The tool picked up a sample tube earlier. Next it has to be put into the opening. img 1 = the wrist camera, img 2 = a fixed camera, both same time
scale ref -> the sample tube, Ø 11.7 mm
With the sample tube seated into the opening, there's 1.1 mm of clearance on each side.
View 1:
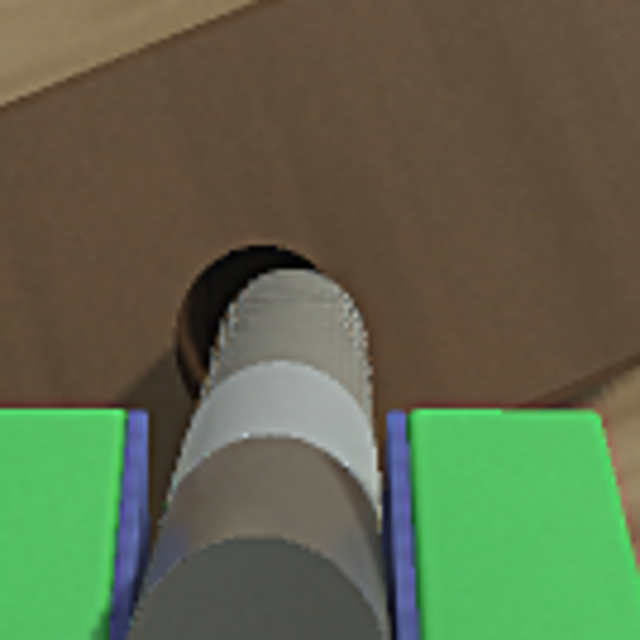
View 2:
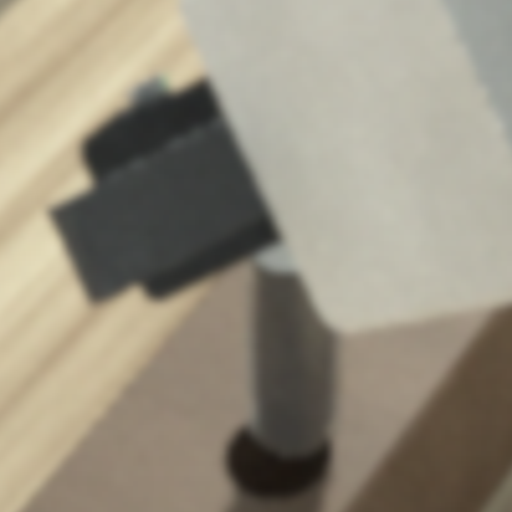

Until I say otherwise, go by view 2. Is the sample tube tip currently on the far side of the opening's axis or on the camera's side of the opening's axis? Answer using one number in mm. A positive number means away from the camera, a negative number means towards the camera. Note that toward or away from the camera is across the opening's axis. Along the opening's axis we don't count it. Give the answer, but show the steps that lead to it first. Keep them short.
Tip at [294, 420], opening at [278, 455]
Gap along the axis ≈ 4.8 mm
Pushed straight in, it lands at [297, 445]
Its miss has a component of 7.4 px away from the camera
Scale that way ≈ 6.36 px/mm
Offset = 7.4 / 6.36 = 1.2 mm
Answer: 1.2
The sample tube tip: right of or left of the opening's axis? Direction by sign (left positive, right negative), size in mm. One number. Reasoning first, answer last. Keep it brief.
Tip at [294, 420], opening at [278, 455]
Gap along the axis ≈ 4.8 mm
Pushed straight in, it lands at [297, 445]
Its miss has a component of 19.3 px right
Scale that way ≈ 7.97 px/mm
Offset = 19.3 / 7.97 = 2.4 mm
Answer: -2.4
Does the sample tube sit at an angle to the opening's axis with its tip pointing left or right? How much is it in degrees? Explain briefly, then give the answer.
Tip at [294, 420]
30 mm back along its center line: [293, 268]
If it were straight, that would be at [280, 256]
The difference has a component of 12.0 px right
At about 8.38 px/mm, that's 12.0 / 8.38 = 1.4 mm
Its tail end leans asin(1.4 / 30) = 3° that way, so its tip points left
Answer: 3° left
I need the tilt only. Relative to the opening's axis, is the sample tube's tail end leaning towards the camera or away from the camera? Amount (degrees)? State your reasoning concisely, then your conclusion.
Tip at [294, 420]
30 mm back along its center line: [293, 268]
If it were straight, that would be at [280, 256]
The difference has a component of 13.8 px towards the camera
At about 6.28 px/mm, that's 13.8 / 6.28 = 2.2 mm
Its tail end leans asin(2.2 / 30) = 4° that way, so its tip points away from the camera
Answer: 4° towards
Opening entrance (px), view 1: [261, 339]
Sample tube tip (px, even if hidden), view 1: [292, 348]
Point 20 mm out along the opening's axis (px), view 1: [249, 366]
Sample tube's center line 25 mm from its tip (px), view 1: [284, 423]
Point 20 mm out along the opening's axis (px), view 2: [268, 348]
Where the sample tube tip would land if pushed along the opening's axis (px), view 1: [294, 342]
